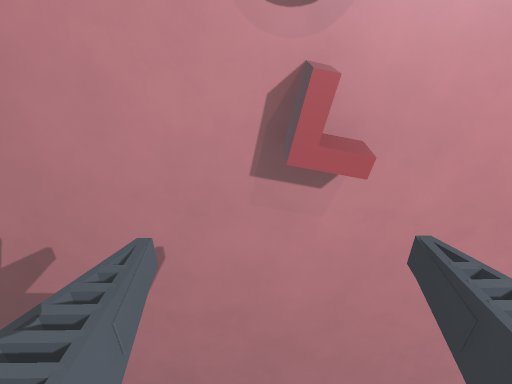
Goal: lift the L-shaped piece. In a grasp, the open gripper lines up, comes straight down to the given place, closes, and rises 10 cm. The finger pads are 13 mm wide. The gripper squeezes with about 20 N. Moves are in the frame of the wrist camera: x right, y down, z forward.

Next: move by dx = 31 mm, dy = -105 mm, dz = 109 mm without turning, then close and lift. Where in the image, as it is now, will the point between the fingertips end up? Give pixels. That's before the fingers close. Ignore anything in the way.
(313, 73)

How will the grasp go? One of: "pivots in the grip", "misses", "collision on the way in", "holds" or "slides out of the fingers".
holds

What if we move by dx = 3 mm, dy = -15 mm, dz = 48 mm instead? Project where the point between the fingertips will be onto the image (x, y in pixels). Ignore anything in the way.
(280, 205)

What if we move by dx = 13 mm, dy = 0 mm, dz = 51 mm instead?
(299, 232)

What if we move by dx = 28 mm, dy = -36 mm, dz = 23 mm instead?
(343, 158)

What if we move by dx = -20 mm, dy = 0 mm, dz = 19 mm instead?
(232, 242)
